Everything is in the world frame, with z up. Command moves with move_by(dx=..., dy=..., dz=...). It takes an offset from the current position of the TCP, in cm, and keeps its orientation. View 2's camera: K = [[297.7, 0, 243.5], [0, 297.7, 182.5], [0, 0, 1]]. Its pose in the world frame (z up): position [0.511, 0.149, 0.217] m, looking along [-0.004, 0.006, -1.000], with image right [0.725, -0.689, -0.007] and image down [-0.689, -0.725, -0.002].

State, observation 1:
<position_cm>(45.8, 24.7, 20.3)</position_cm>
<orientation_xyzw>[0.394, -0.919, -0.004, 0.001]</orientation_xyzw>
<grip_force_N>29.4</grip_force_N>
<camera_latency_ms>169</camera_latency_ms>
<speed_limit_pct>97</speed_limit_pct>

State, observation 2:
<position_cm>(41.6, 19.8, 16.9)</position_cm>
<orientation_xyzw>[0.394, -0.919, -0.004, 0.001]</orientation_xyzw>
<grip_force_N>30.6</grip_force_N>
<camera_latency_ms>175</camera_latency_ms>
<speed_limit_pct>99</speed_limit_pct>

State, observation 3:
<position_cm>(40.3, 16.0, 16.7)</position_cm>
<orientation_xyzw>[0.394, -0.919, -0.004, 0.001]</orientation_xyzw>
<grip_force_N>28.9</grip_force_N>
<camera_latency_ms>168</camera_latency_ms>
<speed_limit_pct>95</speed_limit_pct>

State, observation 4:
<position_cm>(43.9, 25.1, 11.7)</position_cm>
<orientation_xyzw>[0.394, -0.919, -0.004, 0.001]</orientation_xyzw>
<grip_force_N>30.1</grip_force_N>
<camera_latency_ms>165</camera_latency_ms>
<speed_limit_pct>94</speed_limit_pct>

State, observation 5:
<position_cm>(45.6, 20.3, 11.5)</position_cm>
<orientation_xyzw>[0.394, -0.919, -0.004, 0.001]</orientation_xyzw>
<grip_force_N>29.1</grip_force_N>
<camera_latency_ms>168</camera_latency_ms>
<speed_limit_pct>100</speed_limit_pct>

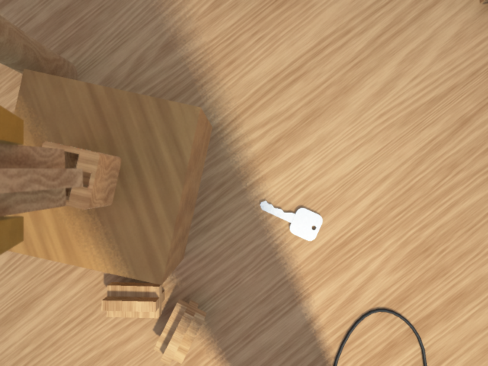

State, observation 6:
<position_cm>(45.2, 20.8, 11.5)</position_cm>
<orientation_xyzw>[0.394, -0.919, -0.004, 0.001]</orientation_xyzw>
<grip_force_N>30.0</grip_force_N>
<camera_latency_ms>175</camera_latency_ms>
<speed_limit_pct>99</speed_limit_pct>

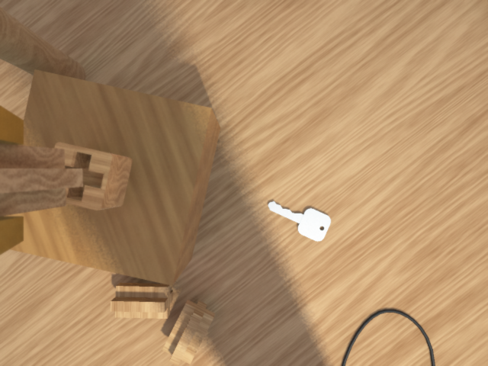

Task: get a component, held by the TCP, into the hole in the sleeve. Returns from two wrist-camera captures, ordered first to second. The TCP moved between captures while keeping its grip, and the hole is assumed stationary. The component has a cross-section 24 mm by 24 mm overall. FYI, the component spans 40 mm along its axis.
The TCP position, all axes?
(45.2, 20.8, 11.5)
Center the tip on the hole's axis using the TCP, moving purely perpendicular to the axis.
move_by(dx=-0.4, dy=0.5, dz=0.0)
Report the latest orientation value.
[0.394, -0.919, -0.004, 0.001]
